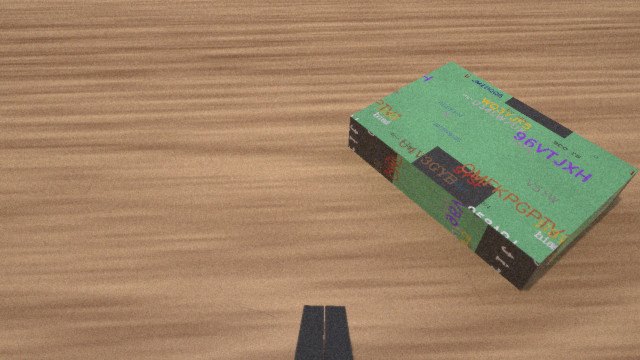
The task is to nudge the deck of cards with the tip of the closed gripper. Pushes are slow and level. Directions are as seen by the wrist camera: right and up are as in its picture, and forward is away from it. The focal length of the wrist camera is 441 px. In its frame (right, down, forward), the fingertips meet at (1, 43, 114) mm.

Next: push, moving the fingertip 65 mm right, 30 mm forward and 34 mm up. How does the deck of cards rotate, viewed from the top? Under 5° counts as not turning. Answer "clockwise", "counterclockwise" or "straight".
counterclockwise

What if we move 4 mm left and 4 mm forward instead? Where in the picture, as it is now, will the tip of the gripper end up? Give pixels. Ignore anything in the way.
(309, 338)

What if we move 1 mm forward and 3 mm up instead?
(323, 330)

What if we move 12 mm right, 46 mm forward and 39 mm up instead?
(356, 189)
